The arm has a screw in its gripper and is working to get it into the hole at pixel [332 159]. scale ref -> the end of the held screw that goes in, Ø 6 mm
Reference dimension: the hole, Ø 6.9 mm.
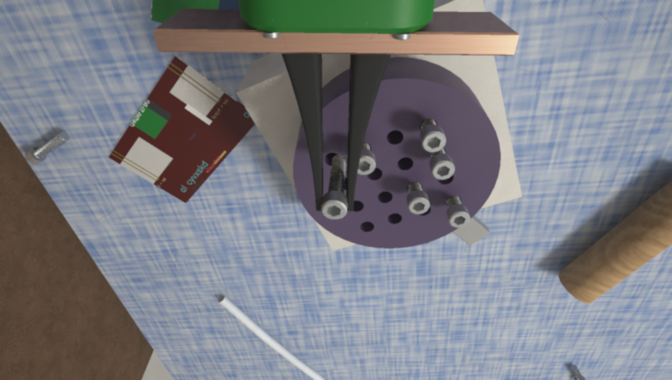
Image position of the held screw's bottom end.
(339, 160)

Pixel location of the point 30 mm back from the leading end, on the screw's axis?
(334, 209)

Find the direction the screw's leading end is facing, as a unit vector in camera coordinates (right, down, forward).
[0.06, -0.64, 0.77]

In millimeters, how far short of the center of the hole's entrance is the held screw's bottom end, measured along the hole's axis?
7.0 mm

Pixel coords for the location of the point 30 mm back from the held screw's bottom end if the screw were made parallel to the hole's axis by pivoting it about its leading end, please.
(337, 207)

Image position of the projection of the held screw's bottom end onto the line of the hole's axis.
(331, 168)

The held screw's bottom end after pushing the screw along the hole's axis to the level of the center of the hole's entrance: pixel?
(339, 151)

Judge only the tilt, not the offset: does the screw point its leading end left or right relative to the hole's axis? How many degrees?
Right, 2.3°

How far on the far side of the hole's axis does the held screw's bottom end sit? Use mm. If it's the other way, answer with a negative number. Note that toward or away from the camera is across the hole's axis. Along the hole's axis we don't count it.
-4.1

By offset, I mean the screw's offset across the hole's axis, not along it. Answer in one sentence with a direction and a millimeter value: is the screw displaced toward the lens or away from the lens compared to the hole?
It is displaced 4.1 mm toward the lens.
